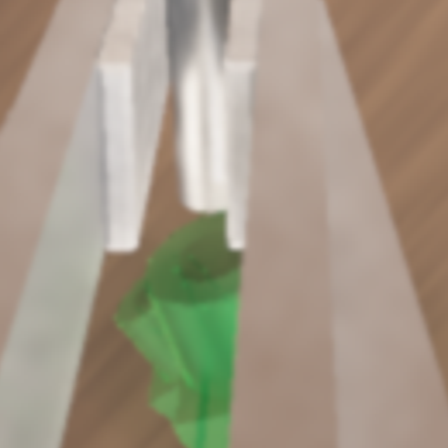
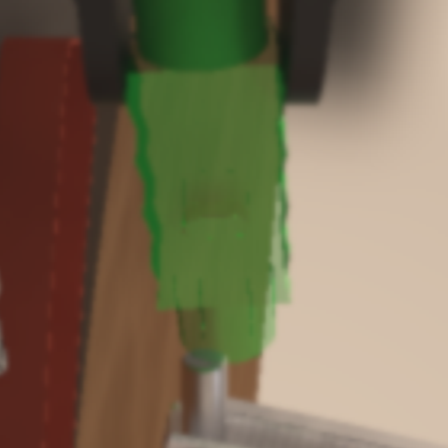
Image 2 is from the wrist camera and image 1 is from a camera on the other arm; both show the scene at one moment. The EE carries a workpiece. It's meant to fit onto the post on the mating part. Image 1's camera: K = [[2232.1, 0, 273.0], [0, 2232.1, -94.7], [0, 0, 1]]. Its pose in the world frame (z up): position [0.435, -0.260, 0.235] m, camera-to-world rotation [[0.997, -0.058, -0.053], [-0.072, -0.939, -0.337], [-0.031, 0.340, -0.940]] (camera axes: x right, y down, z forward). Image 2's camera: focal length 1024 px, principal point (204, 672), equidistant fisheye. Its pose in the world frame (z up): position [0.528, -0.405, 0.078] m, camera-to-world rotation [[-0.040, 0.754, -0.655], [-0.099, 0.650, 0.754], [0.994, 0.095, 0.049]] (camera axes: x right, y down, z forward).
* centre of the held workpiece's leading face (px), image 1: (213, 255)
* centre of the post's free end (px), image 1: (213, 195)
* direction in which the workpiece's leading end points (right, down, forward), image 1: [-0.30, -0.83, -0.46]
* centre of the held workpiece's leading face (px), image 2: (227, 332)
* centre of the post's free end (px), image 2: (203, 358)
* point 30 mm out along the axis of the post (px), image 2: (203, 122)
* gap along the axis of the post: 3.7 mm
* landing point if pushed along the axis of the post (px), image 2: (227, 358)
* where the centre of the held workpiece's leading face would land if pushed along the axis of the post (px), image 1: (211, 215)

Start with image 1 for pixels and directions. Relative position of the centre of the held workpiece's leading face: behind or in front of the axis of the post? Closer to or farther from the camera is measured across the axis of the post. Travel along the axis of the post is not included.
in front

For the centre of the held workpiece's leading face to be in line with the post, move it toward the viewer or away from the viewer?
away

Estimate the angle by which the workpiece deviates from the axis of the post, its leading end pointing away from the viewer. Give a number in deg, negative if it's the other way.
-3

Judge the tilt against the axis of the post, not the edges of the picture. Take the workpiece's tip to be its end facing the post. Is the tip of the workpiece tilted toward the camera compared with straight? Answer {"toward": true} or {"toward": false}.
{"toward": true}

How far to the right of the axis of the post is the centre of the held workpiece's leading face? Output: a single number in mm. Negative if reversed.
-0.2

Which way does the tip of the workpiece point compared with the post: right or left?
Left

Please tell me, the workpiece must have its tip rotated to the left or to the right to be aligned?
To the right.

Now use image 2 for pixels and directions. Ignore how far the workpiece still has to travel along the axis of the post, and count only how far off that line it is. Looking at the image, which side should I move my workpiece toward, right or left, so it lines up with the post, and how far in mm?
Left, 2.9 mm

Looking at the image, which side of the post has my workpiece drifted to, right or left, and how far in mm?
Right, 2.9 mm
